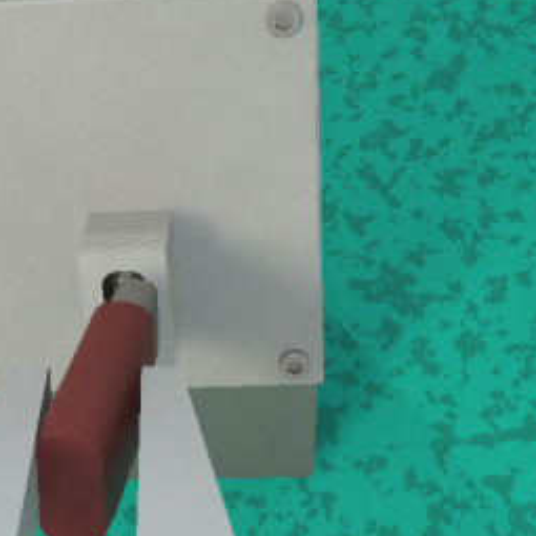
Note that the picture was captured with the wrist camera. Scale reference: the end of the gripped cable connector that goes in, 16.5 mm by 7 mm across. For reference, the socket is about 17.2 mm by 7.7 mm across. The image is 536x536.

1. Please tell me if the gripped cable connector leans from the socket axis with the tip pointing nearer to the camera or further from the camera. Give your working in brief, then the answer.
Tip at x=138, y=320
30 mm back along its center line: x=97, y=424
If it were straight, that would be at x=119, y=422
The difference has a component of 6.8 px further from the camera
At about 5.58 px/mm, that's 6.8 / 5.58 = 1.2 mm
Its rear end leans asin(1.2 / 30) = 2° that way, so its tip points nearer to the camera
Answer: Nearer
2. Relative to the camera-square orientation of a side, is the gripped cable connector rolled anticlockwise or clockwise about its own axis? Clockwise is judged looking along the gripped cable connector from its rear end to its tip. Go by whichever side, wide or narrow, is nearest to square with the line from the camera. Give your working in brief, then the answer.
Across its tip, its midline runs from x=117, y=318 to x=158, y=322
Square to the camera, that would run from x=118, y=313 to x=157, y=328
So it's rolled about 19° anticlockwise
Answer: Anticlockwise
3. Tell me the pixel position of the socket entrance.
x=127, y=315
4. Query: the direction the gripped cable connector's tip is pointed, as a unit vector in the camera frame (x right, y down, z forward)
[0.18, -0.49, 0.85]
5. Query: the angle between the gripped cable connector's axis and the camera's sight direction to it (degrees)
33°
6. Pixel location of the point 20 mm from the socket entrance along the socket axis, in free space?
x=114, y=378
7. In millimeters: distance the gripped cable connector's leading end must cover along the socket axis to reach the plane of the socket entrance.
2.4 mm
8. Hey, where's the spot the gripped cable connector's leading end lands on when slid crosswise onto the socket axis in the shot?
x=126, y=322
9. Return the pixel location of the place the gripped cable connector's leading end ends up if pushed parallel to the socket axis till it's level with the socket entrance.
x=139, y=314
